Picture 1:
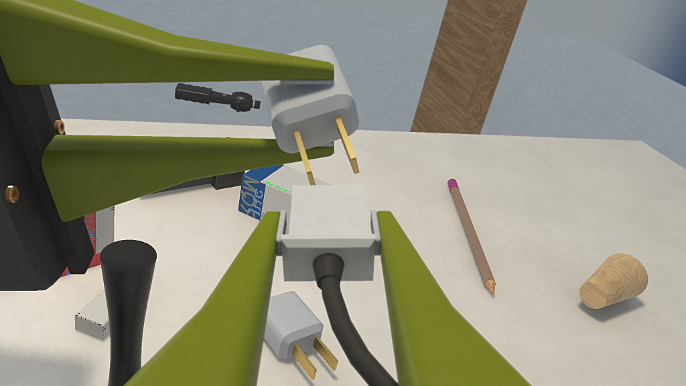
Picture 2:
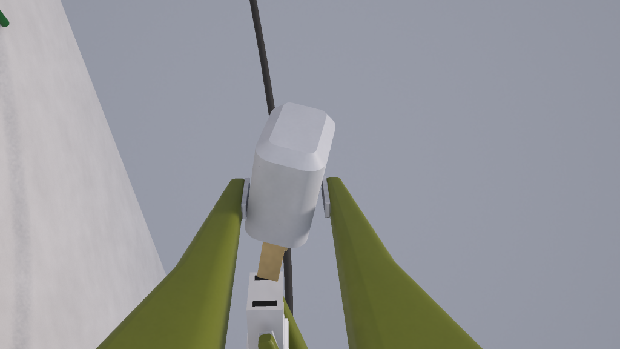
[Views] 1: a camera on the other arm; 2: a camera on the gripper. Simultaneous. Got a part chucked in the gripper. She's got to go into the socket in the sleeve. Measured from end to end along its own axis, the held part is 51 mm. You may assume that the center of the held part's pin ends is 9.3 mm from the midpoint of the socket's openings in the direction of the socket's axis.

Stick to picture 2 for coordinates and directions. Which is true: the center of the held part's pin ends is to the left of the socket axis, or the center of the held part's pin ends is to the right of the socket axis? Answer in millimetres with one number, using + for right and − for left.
2.5
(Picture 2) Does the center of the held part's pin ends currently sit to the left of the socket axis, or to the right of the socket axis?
Right
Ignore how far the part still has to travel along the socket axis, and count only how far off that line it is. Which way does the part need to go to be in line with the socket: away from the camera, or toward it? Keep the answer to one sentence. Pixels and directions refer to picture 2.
It needs to go toward the camera.
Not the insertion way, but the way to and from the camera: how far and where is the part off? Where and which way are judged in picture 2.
1.2 mm too far from the camera
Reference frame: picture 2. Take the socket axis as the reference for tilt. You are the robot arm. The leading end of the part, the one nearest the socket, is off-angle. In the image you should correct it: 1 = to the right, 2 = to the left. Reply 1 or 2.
1
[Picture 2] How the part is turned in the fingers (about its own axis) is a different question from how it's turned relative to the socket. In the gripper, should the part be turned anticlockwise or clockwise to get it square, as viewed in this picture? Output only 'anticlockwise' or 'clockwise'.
anticlockwise
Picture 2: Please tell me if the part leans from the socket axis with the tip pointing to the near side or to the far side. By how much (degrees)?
Far side, 14°
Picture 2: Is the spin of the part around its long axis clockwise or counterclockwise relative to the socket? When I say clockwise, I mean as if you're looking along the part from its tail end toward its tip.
Clockwise
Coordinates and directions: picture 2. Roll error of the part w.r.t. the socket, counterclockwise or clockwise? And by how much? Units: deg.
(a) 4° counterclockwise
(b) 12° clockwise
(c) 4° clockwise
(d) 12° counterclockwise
b
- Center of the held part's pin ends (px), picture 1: [333, 173]
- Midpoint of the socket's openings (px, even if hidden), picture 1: [328, 201]
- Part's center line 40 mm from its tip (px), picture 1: [303, 88]
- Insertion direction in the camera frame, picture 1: [0.02, 0.61, -0.79]
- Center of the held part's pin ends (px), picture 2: [272, 262]
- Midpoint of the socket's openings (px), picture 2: [265, 290]
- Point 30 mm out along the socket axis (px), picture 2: [261, 205]
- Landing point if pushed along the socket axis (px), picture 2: [273, 287]
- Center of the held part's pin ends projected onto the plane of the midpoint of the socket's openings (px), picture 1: [333, 194]
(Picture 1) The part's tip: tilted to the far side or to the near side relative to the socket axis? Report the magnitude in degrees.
Far side, 9°
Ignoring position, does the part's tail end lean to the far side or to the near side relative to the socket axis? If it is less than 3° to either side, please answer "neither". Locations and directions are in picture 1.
Near side
